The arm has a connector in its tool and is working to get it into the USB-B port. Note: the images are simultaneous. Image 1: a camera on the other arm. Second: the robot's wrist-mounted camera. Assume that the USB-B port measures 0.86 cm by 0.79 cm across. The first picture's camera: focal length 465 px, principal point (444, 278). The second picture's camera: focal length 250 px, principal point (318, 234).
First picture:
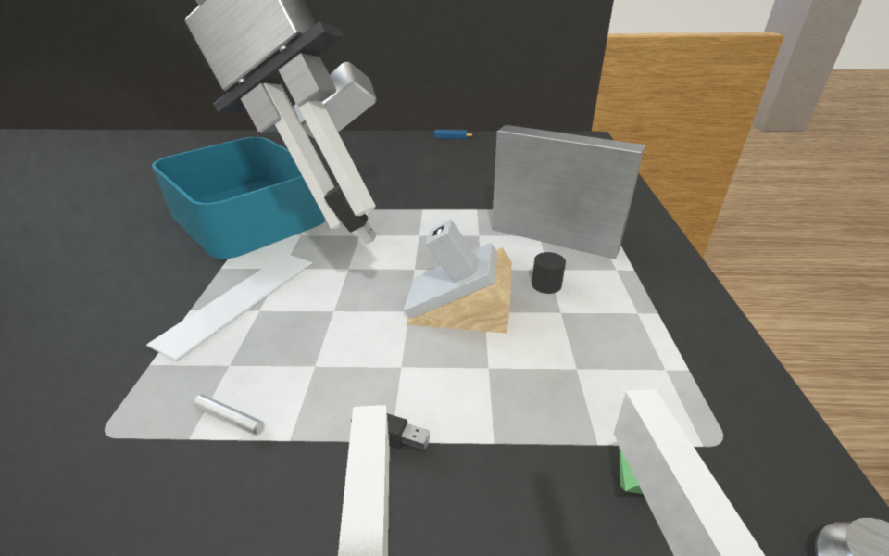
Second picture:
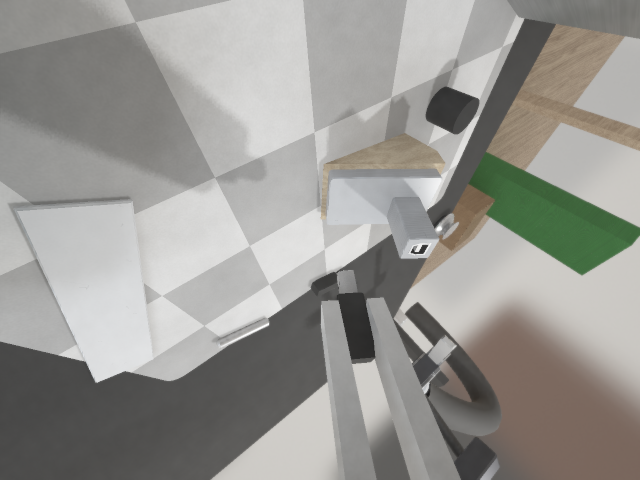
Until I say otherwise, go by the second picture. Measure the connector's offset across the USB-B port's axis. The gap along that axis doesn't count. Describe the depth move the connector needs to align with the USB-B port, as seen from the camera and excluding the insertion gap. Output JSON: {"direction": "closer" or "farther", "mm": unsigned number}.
{"direction": "farther", "mm": 16.2}
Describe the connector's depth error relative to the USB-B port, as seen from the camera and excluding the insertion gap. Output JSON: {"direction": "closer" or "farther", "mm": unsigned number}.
{"direction": "closer", "mm": 16.2}
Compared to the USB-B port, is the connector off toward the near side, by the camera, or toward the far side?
Toward the near side, 16.2 mm.
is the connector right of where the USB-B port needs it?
no
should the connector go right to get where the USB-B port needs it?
yes
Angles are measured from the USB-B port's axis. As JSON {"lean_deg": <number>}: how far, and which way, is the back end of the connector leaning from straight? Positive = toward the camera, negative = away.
{"lean_deg": -3.3}
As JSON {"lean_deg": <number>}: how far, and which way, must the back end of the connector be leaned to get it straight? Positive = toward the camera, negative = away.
{"lean_deg": 3.3}
